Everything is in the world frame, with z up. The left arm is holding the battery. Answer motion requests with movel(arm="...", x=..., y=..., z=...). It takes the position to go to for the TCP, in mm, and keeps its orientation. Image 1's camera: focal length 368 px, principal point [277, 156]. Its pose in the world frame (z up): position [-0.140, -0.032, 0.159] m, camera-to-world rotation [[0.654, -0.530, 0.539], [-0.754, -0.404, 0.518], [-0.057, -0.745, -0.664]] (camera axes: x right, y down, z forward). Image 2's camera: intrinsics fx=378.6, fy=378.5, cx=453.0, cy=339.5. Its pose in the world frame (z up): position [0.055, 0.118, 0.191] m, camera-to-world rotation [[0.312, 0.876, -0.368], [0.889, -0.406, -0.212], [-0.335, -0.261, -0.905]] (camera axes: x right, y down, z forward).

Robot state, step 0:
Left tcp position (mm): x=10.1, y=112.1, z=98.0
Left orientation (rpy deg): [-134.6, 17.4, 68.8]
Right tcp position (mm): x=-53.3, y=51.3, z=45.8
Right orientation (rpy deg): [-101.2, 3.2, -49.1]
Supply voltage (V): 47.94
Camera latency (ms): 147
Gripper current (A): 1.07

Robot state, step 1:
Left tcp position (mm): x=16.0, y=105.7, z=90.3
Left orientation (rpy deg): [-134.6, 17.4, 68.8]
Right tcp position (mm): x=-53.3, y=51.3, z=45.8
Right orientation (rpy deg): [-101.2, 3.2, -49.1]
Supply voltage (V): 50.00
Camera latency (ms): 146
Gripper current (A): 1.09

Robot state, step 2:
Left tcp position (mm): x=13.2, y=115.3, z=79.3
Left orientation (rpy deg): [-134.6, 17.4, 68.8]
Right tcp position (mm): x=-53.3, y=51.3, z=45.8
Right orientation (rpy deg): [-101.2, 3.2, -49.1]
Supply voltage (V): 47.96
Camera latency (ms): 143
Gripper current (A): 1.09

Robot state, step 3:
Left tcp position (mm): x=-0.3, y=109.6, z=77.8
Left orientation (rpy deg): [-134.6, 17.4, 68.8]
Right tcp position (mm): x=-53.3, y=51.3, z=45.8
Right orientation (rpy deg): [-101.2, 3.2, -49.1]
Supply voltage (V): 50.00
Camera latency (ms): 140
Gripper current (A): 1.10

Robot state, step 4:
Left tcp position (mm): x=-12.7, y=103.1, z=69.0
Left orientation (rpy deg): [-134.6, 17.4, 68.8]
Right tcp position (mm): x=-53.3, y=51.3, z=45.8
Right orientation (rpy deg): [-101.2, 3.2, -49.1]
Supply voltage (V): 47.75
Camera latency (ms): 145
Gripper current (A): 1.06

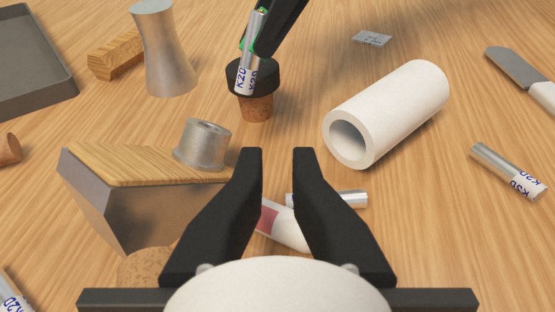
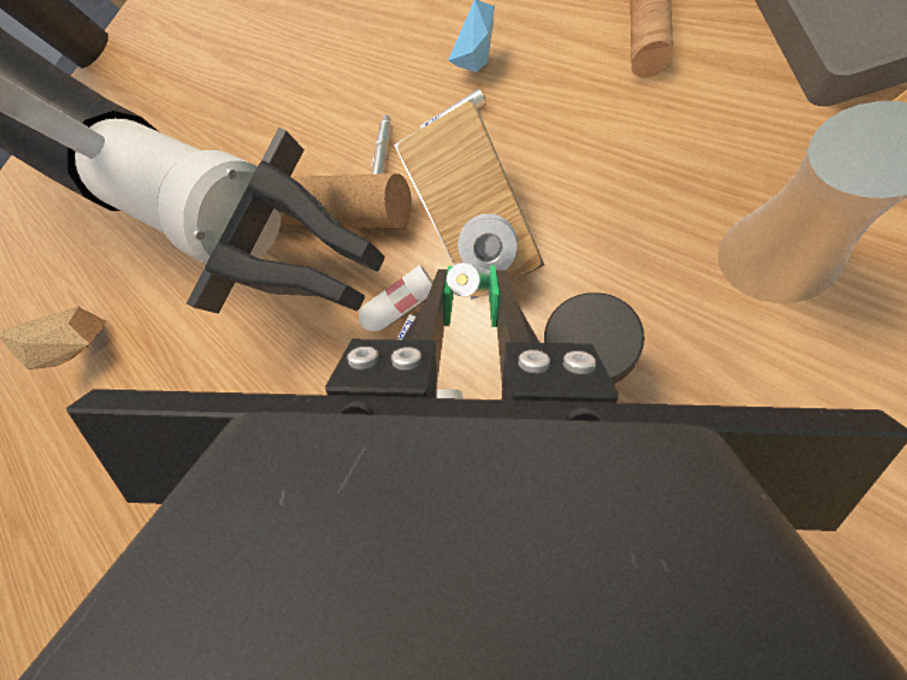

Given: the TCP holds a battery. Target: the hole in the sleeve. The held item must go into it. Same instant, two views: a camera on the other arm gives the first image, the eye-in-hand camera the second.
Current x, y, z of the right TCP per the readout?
x=-53.3, y=51.3, z=45.8
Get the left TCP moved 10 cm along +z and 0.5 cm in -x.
movel(arm="left", x=-17.7, y=103.1, z=169.0)
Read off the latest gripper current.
1.06 A
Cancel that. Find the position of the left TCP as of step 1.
x=16.0, y=105.7, z=90.3
